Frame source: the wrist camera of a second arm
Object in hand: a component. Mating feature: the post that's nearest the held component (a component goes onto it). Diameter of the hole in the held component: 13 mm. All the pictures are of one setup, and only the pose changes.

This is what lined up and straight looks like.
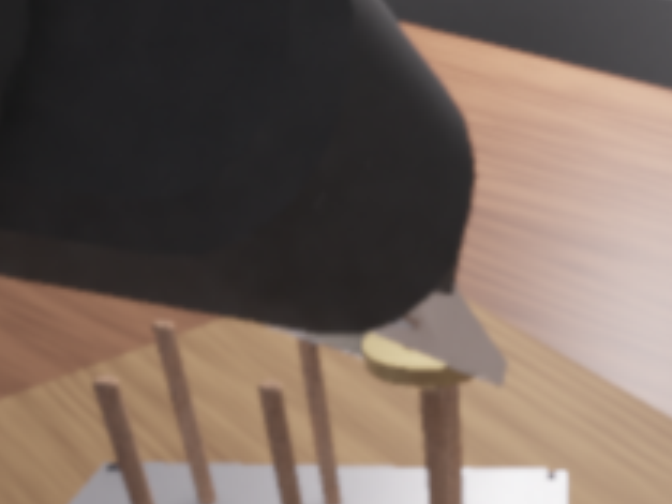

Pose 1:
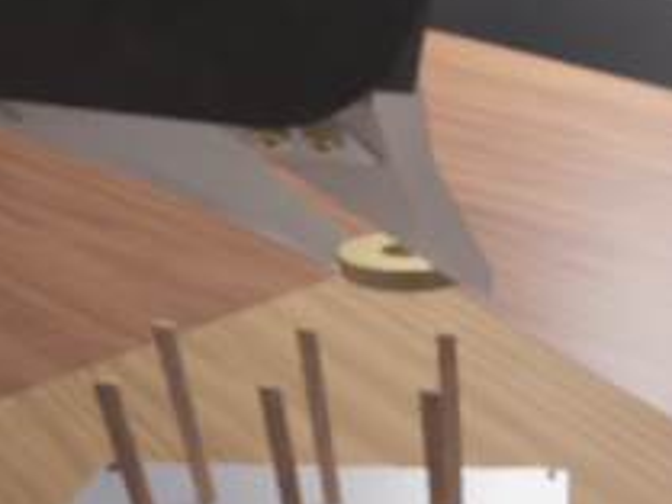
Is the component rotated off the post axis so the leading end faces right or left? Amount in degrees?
right, 0.3 deg
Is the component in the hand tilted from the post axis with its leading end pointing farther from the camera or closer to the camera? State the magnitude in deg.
closer, 0.2 deg
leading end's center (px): [409, 272]

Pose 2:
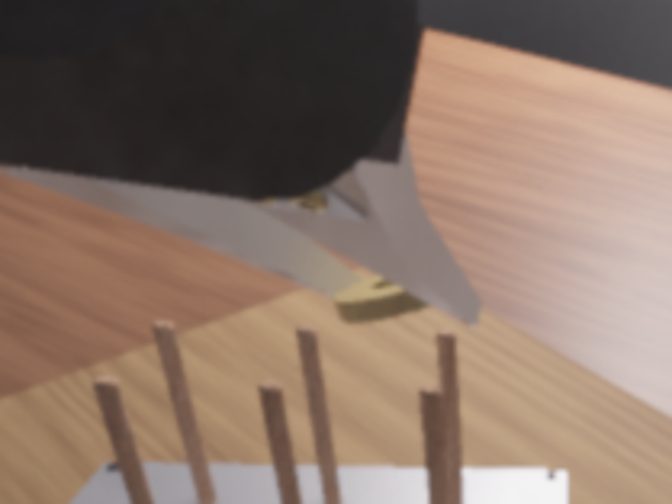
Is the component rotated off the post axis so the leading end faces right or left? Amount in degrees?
right, 13.3 deg
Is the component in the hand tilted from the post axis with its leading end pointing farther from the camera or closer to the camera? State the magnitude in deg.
closer, 7.8 deg
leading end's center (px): [403, 302]

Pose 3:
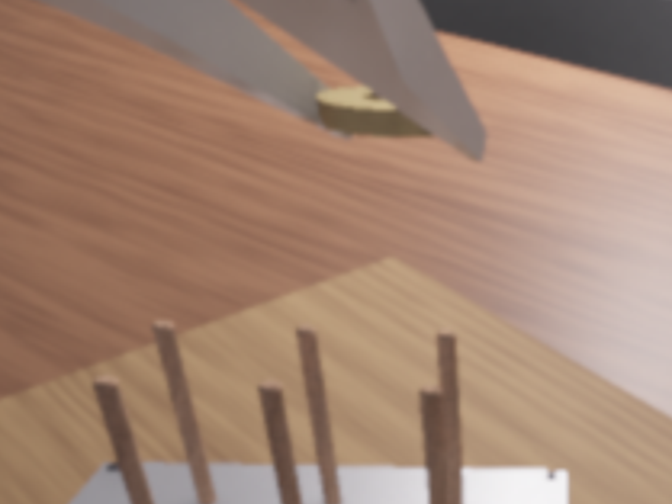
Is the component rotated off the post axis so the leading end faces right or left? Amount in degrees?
0.0 deg
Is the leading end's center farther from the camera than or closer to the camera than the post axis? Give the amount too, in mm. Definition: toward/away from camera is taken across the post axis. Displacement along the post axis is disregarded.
0 mm
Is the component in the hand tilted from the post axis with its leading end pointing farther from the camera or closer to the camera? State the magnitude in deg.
farther, 0.1 deg
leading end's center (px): [395, 125]

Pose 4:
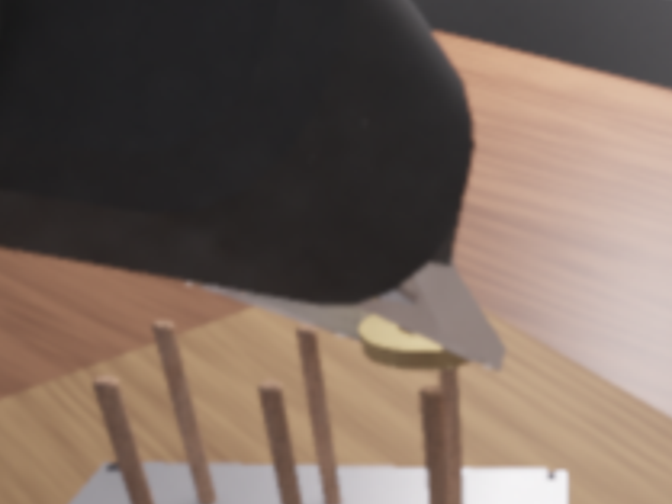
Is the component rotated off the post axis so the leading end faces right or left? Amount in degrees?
right, 0.4 deg
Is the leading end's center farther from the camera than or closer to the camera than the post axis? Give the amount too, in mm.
0 mm
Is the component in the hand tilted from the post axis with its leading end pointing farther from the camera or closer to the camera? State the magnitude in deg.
closer, 0.3 deg
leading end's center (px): [425, 347]
